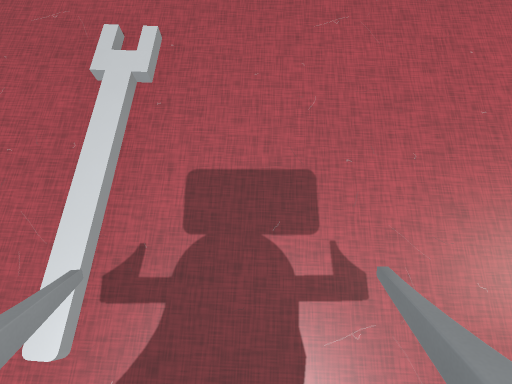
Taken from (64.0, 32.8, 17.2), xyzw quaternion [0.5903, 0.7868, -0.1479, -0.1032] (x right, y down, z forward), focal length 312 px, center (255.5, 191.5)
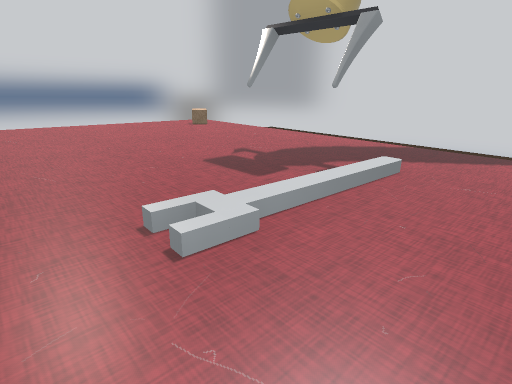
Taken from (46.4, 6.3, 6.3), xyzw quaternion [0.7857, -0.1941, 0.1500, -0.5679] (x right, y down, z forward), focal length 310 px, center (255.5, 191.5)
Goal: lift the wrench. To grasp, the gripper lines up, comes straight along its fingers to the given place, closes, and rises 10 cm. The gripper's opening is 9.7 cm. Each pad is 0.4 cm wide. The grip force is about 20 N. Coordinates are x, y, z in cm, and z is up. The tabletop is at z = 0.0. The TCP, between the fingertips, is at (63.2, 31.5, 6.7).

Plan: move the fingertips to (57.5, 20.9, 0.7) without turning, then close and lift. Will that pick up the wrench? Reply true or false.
true

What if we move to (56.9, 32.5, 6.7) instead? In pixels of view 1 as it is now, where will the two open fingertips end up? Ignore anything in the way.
(179, 125) and (426, 121)

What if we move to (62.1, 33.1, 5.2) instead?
(154, 261) and (409, 258)
